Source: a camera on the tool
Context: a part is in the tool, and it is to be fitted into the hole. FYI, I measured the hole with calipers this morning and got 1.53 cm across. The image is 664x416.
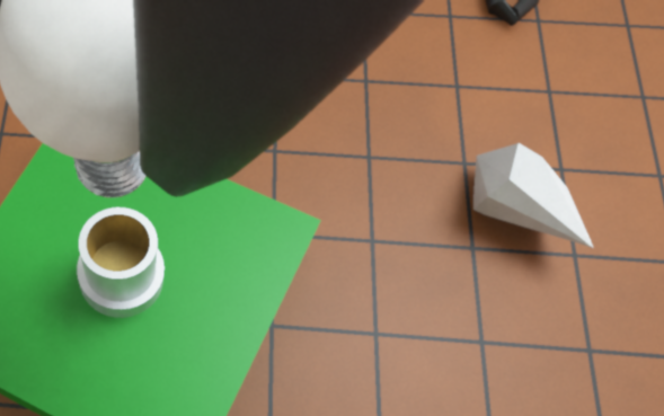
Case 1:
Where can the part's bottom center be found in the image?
(112, 166)
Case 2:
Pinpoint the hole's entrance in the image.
(118, 242)
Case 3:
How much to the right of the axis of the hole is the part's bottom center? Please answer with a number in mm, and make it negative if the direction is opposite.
0
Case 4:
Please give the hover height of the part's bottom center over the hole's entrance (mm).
32 mm
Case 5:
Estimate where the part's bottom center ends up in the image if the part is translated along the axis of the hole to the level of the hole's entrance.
(119, 243)
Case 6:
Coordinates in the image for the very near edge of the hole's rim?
(120, 271)
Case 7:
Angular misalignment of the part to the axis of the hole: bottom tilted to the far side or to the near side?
far side
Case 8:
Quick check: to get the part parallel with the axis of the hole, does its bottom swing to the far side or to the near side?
near side
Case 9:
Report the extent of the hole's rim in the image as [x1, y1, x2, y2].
[86, 214, 149, 271]
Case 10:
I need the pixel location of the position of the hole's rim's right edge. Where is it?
(149, 239)
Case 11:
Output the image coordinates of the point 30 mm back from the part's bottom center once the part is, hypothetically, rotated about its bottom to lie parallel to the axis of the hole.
(102, 43)
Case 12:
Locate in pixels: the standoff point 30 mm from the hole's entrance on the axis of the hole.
(111, 170)
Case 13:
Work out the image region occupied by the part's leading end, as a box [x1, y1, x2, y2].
[77, 134, 148, 198]
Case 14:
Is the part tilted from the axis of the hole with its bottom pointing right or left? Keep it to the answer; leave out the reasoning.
right
